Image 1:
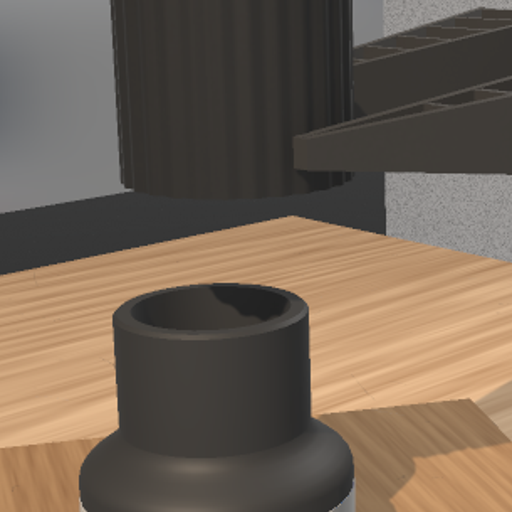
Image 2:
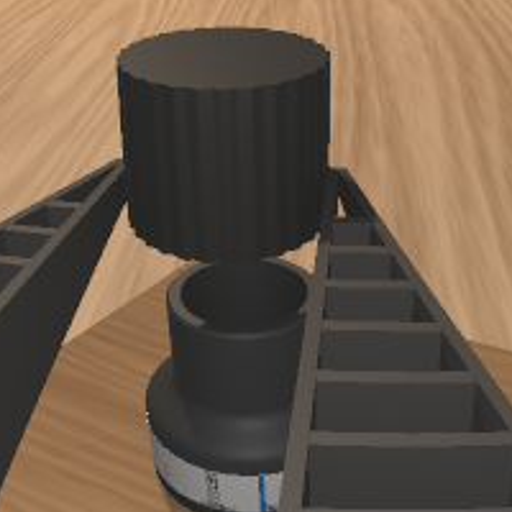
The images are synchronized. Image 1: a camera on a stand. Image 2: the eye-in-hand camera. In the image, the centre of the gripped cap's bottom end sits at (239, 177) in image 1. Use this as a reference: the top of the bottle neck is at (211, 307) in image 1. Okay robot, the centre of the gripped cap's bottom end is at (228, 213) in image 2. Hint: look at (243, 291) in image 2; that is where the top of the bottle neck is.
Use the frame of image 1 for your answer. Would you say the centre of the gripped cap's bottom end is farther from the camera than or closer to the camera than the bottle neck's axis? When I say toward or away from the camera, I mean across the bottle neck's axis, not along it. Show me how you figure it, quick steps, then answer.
Image 1: lower end at (239, 177), bottle neck at (211, 307)
Image 2: lower end at (228, 213), bottle neck at (243, 291)
Let g be the gap along the axis, d the offset away from image 1's camera, and s the offset to the right in image 1
s ≈ 5.2 mm
In image 1 it looks 20.1 mm out along the axis: 0.96 g + 0.27 d = 20.1
In image 2 it looks -2.1 mm across the axis (right is positive): 0.72 d - 0.69 s = -2.1
Solving: g = 20.4 mm, d = 2.1 mm
So: Farther
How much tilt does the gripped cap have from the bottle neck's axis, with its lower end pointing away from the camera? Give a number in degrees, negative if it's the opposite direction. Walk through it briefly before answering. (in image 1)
If it were straight, the gripped cap would be seen about 80° from end-on
It's seen about 80° from end-on
Its rear end leans 80 - 80 = 0°
So: 0
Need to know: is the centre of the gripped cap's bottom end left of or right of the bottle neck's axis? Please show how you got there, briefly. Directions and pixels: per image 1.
Lower end at (239, 177), bottle neck at (211, 307)
Gap along the axis ≈ 20.4 mm
Pushed straight on, it lands at (243, 302)
Its miss has a component of 32.6 px right
Scale that way ≈ 6.32 px/mm
Offset = 32.6 / 6.32 = 5.2 mm
So: Right
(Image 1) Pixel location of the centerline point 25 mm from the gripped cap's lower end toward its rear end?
(233, 15)
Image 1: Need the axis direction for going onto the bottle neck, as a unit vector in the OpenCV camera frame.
[0.01, 0.97, 0.23]
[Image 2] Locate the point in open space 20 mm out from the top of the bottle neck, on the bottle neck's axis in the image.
(239, 202)
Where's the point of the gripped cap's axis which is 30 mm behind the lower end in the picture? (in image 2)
(223, 55)
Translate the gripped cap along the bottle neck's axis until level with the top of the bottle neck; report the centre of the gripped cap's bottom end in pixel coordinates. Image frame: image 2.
(233, 305)
